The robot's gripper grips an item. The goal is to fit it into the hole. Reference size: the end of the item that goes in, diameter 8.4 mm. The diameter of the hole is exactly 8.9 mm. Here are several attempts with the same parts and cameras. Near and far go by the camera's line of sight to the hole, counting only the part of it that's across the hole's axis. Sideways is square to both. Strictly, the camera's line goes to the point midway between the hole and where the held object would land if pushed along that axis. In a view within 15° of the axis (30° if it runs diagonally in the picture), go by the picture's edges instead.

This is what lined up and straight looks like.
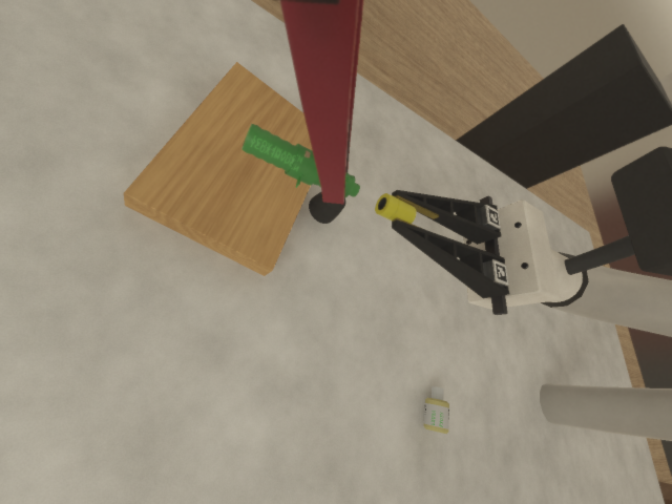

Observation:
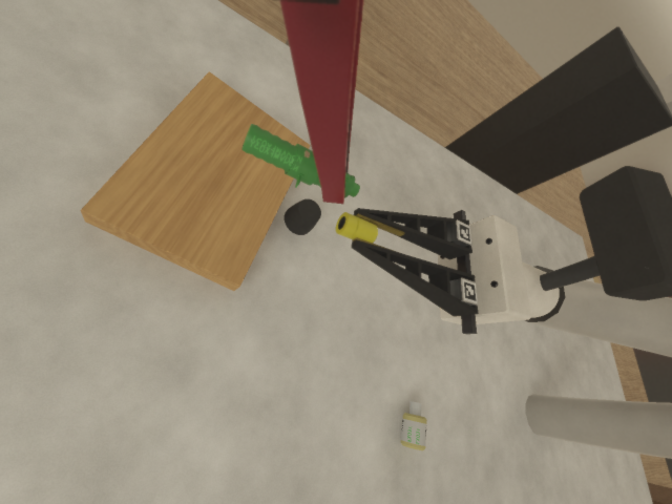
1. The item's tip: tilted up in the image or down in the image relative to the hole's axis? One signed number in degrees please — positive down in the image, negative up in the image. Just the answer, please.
0

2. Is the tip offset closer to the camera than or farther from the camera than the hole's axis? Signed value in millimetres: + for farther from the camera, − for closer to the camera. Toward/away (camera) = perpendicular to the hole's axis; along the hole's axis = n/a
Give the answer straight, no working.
-0.2

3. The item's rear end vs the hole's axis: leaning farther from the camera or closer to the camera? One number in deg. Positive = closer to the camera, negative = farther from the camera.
-1
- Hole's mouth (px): (341, 223)
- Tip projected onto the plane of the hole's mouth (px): (356, 191)

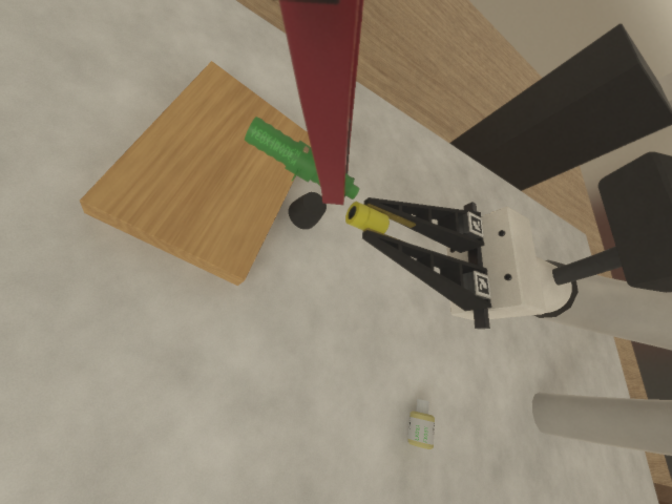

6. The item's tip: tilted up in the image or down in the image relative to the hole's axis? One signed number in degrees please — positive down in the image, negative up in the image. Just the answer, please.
6

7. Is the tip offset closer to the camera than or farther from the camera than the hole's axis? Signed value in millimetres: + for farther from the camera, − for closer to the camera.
4.4

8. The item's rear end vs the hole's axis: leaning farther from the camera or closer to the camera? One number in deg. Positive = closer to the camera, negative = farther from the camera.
-10
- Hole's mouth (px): (352, 212)
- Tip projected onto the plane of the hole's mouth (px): (357, 194)

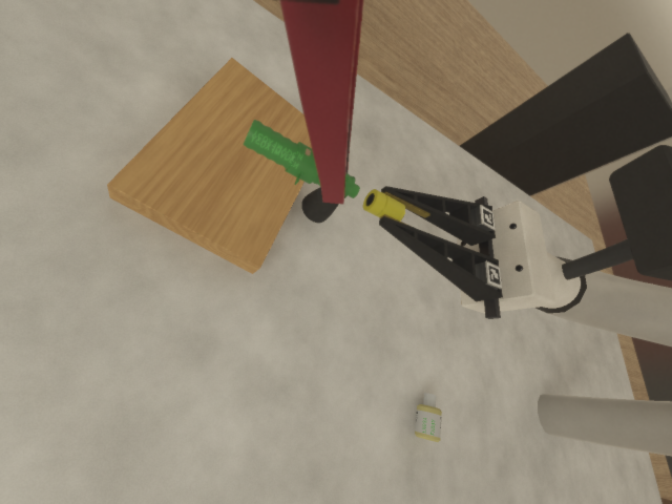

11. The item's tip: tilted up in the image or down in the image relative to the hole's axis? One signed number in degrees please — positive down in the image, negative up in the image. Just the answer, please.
2

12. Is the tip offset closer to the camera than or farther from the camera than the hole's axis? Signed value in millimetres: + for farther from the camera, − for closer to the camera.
1.4

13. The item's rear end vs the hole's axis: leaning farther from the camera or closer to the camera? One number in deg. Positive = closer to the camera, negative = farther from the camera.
-1
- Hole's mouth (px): (370, 199)
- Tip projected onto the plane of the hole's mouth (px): (369, 199)
